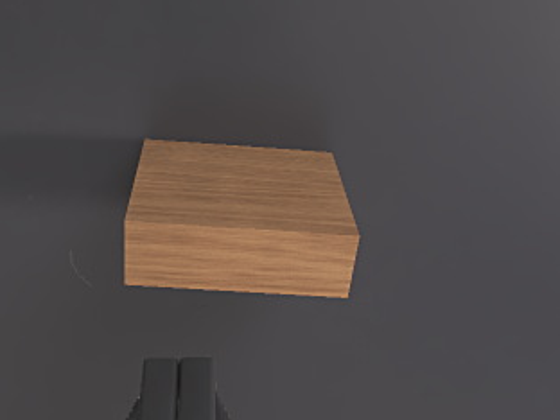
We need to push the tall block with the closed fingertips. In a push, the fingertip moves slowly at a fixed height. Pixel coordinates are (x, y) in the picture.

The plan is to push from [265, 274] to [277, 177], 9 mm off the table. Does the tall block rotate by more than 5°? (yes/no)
yes
